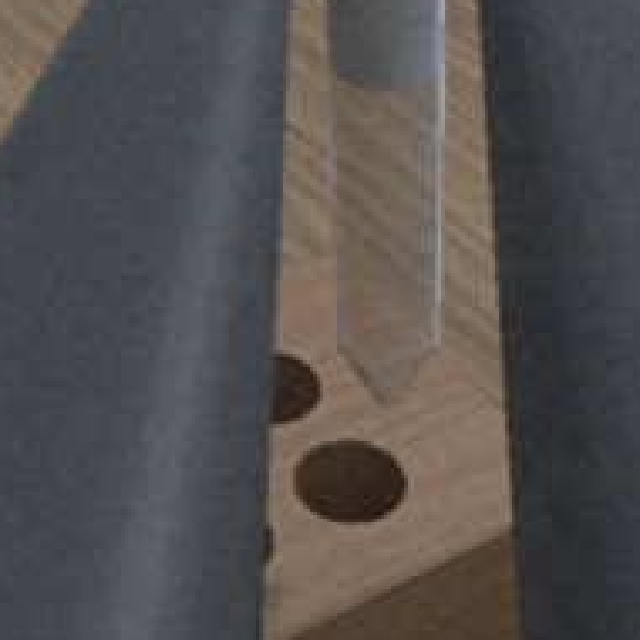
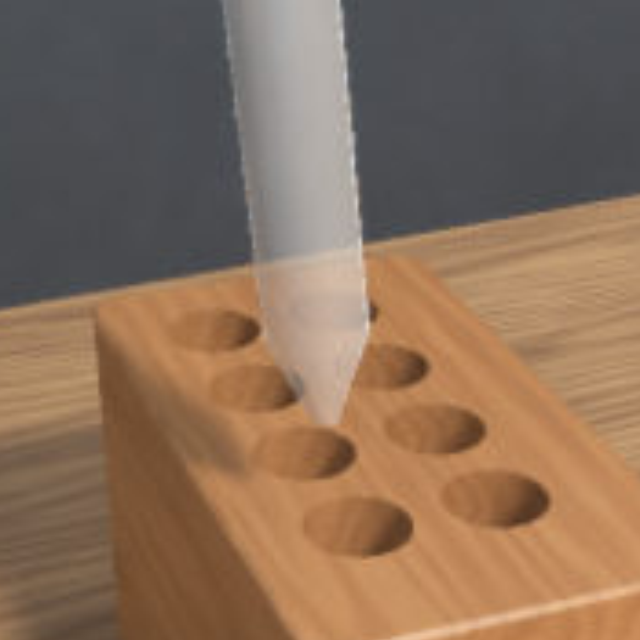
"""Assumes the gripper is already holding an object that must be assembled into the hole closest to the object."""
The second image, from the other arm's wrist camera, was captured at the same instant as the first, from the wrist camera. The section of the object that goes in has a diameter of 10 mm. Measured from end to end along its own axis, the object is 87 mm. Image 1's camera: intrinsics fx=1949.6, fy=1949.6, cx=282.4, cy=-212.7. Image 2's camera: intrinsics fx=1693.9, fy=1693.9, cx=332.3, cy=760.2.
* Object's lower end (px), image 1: (388, 397)
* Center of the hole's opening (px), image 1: (349, 480)
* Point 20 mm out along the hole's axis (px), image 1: (359, 325)
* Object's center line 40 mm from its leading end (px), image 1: (385, 82)
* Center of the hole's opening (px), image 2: (357, 526)
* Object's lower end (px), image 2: (326, 421)
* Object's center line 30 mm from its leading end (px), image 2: (292, 105)
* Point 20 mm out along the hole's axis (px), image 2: (362, 350)
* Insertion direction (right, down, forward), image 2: [-0.01, 0.76, 0.65]
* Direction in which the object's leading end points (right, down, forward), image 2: [0.10, 0.81, 0.57]
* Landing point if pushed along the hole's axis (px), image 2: (324, 538)
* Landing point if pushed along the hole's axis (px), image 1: (380, 503)
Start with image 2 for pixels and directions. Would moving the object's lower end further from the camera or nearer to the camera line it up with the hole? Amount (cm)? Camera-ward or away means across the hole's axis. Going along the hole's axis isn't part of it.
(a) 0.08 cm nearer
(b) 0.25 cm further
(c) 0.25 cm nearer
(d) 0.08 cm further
b
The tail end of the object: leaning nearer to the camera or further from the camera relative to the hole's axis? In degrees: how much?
Further, 5°
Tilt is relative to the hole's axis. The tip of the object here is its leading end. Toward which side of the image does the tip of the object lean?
Right
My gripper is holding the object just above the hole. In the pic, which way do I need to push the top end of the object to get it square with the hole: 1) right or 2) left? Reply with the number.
1
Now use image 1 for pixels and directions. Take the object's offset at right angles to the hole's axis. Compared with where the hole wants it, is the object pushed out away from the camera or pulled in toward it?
Pulled in
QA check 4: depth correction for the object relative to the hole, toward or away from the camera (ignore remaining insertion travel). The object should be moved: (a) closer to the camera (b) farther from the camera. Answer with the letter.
b
